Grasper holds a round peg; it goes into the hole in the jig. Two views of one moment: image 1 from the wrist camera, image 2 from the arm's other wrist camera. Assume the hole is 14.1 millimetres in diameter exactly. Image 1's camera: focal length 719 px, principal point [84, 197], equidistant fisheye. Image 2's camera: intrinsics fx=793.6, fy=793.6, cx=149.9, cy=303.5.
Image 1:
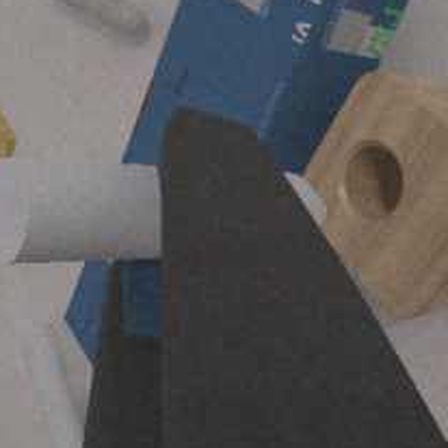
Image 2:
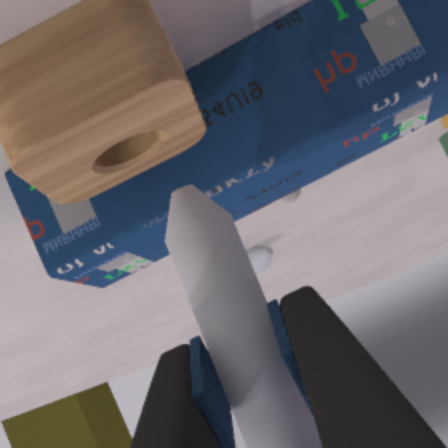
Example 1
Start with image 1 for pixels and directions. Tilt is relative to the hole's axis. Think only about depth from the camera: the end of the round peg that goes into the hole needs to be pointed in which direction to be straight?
Toward the camera

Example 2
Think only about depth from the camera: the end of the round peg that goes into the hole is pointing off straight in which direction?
Away from the camera
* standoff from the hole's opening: 0.0118 m
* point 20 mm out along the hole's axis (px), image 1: [300, 183]
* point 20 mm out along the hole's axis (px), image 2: [171, 243]
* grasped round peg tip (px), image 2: [182, 190]

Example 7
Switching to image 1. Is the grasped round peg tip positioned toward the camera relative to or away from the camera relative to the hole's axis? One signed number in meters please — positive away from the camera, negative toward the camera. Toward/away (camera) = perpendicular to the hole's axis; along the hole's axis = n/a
0.0035

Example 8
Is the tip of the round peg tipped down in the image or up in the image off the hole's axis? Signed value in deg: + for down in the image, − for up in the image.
2

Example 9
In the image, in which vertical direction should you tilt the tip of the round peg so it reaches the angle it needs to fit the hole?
Up
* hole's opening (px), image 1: [369, 182]
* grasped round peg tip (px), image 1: [317, 212]

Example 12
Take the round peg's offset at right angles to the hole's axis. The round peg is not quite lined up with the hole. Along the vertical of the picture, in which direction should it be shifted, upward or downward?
Upward
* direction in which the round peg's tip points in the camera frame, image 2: [-0.36, -0.92, 0.15]
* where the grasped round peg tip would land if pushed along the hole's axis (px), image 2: [157, 137]
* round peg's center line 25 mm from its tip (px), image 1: [218, 212]
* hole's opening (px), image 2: [129, 152]
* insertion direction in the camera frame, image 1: [0.86, -0.02, 0.51]
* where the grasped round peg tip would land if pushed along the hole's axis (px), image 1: [356, 210]

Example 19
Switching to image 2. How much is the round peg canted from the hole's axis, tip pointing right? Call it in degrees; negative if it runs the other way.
3
